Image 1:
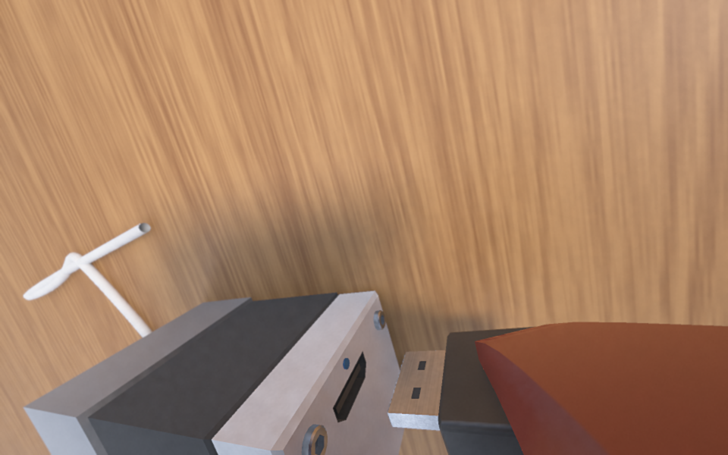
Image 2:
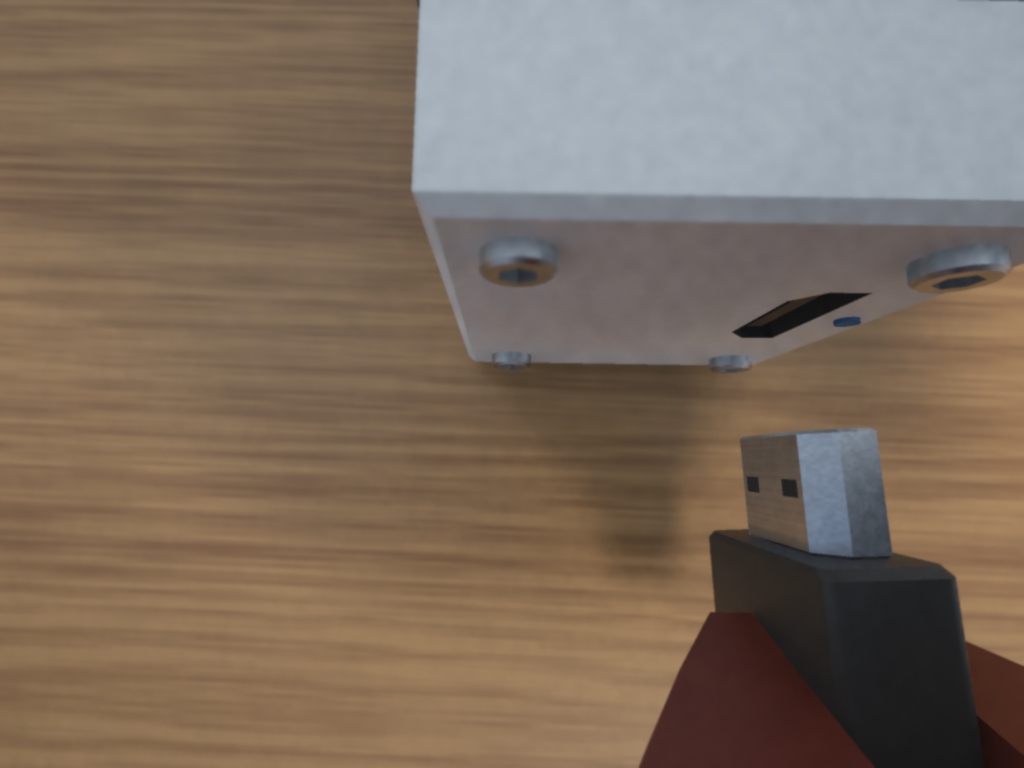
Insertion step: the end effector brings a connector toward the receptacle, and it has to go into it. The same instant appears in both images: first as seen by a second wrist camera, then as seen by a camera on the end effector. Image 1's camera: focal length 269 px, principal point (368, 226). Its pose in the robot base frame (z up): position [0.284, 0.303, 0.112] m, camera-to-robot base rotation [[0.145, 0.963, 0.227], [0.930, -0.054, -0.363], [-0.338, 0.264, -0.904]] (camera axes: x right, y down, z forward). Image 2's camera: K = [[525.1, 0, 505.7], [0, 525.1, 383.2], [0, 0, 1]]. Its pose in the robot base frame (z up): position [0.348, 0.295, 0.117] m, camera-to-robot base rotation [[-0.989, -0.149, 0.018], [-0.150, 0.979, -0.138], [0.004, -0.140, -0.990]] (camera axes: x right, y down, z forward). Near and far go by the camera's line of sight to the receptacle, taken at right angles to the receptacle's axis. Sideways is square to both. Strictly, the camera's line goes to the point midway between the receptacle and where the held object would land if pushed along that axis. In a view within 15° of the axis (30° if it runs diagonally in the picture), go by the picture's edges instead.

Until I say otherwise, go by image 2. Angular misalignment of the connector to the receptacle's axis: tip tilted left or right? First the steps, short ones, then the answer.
Tip at (791, 433)
20 mm back along its center line: (819, 689)
If it were straight, that would be at (807, 688)
The difference has a component of 12.9 px right
At about 14.98 px/mm, that's 12.9 / 14.98 = 0.9 mm
Its tail end leans asin(0.9 / 20) = 3° that way, so its tip points left
Answer: Left
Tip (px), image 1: (400, 388)
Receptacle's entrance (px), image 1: (353, 386)
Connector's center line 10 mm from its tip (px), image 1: (455, 389)
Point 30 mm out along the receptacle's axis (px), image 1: (523, 396)
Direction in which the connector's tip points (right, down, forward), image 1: [-0.89, 0.23, 0.40]
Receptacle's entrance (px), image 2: (785, 318)
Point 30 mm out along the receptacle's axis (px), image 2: (807, 691)
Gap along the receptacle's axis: 9.9 mm
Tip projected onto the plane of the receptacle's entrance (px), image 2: (784, 319)
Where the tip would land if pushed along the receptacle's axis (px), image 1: (353, 386)
